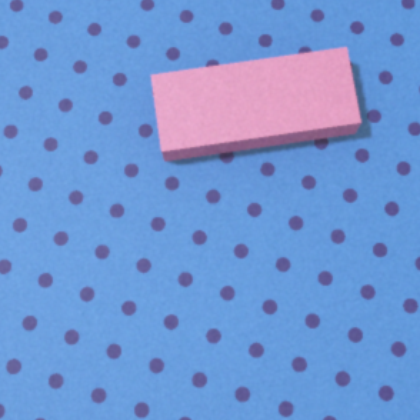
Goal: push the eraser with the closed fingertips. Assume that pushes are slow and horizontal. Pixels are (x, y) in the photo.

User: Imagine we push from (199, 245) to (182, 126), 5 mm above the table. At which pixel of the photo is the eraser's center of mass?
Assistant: (254, 104)

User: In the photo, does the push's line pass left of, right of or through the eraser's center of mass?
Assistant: Left of it

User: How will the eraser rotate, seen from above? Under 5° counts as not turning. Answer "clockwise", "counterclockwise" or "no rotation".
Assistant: clockwise
